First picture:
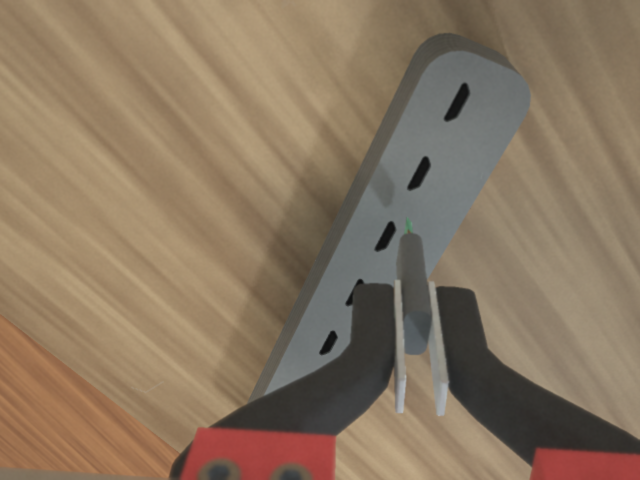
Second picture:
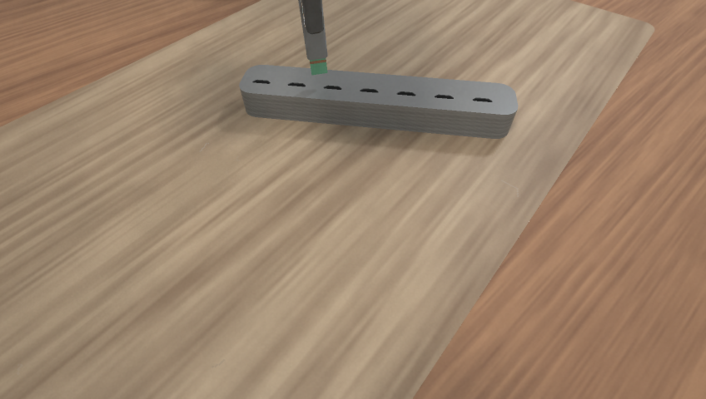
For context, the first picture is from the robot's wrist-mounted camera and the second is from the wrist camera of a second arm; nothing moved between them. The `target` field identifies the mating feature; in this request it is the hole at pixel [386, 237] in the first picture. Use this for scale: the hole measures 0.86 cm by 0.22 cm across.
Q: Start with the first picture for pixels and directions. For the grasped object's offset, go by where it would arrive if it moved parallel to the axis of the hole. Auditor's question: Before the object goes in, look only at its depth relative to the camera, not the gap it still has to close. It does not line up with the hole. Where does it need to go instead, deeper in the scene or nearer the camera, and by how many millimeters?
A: Deeper in the scene, 4 mm

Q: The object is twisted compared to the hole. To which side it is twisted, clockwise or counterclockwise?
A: Counterclockwise

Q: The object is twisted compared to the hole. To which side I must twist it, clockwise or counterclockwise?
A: Clockwise

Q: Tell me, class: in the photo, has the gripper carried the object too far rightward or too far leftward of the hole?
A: It has carried it too far rightward.

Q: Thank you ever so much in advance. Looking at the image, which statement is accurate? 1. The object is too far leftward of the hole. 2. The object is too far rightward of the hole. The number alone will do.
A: 2

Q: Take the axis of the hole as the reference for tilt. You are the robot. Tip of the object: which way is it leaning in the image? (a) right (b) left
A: a

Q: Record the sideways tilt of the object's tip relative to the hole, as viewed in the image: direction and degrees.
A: Right, 4°

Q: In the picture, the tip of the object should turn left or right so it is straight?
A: left

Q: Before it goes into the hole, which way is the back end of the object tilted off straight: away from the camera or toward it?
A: The back end is tilted 4° toward the camera.

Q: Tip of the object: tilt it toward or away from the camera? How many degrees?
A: Toward, 4°

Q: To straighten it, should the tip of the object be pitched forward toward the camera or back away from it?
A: The tip should be pitched forward toward the camera.
